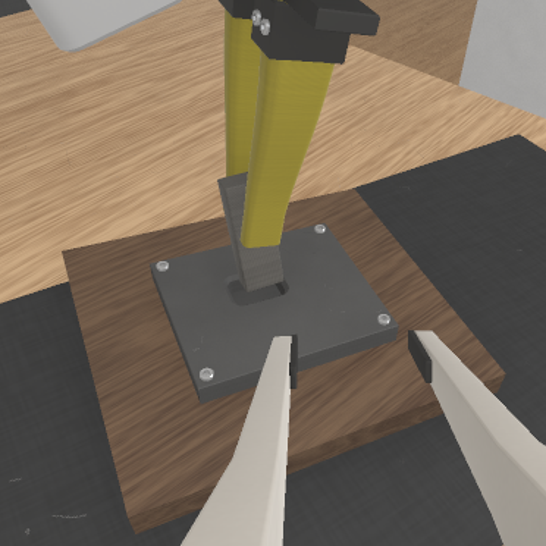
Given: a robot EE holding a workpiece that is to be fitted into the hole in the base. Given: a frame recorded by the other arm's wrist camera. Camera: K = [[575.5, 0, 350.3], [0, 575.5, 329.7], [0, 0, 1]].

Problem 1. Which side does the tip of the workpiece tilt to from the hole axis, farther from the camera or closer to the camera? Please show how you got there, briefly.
Tip at (261, 281)
50 mm back along its center line: (243, 187)
If it were straight, that would be at (258, 196)
The difference has a component of 11.0 px farther from the camera
At about 1.33 px/mm, that's 11.0 / 1.33 = 8.3 mm
Its tail end leans asin(8.3 / 50) = 10° that way, so its tip points closer to the camera
Answer: closer
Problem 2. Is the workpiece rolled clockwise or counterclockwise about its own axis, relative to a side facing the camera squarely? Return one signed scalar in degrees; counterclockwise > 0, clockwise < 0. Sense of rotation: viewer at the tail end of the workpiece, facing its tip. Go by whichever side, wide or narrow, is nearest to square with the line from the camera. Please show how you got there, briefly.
Across its tip, its midline runs from (244, 286) to (279, 275)
Square to the camera, that would run from (243, 284) to (280, 277)
So it's rolled about 14° counterclockwise
Answer: 14
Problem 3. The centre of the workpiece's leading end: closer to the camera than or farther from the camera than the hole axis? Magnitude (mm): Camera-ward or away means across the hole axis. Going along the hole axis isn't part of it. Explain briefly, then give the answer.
Tip at (261, 281), hole at (256, 285)
Gap along the axis ≈ 1.8 mm
Pushed straight in, it lands at (261, 283)
Its miss has a component of 1.4 px farther from the camera
Scale that way ≈ 1.38 px/mm
Offset = 1.4 / 1.38 = 1.0 mm
Answer: farther, 1.0 mm
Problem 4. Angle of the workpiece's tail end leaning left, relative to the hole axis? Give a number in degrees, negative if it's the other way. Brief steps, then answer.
Tip at (261, 281)
50 mm back along its center line: (243, 187)
If it were straight, that would be at (258, 196)
The difference has a component of 14.1 px left
At about 2.32 px/mm, that's 14.1 / 2.32 = 6.1 mm
Its tail end leans asin(6.1 / 50) = 7° that way, so its tip points right
Answer: 7
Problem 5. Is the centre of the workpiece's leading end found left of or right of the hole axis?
right
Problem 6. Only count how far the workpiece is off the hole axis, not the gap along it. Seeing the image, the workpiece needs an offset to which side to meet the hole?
The left
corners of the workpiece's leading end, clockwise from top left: (240, 281), (275, 270), (283, 281), (247, 292)
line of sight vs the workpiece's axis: 57 degrees
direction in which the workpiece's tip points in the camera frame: [0.06, 0.77, 0.63]
